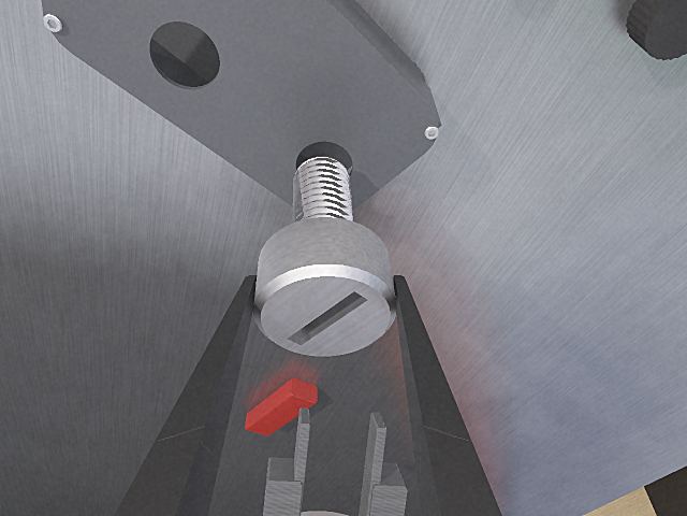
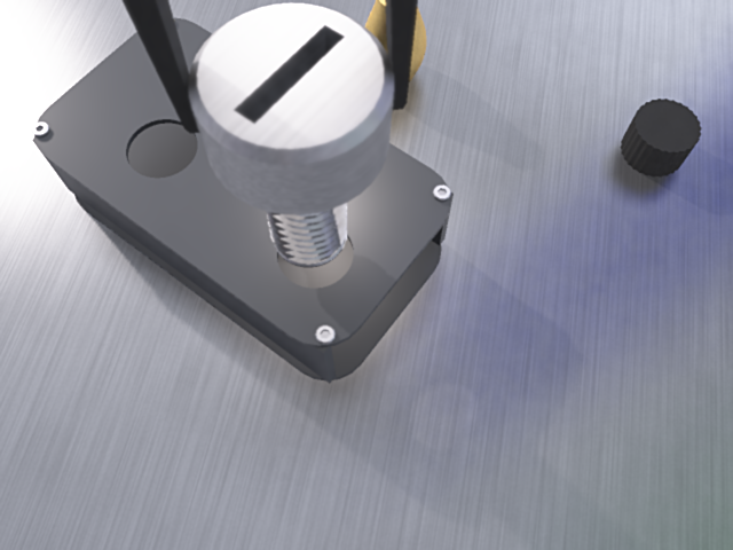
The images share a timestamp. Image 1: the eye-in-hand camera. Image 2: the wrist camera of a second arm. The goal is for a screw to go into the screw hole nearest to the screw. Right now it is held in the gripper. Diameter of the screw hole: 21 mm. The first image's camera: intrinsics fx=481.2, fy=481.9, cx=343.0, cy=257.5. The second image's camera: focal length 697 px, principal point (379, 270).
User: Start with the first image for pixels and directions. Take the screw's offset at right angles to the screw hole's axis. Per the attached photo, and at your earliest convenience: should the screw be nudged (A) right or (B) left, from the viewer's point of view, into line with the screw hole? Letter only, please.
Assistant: A
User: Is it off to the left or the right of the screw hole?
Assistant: left
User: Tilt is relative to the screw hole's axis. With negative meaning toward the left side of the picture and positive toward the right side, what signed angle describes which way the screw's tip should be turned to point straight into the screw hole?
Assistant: +2°
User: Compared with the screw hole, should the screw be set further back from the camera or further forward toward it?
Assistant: Further back
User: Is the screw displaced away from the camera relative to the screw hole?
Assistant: No
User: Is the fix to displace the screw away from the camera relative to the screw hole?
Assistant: Yes
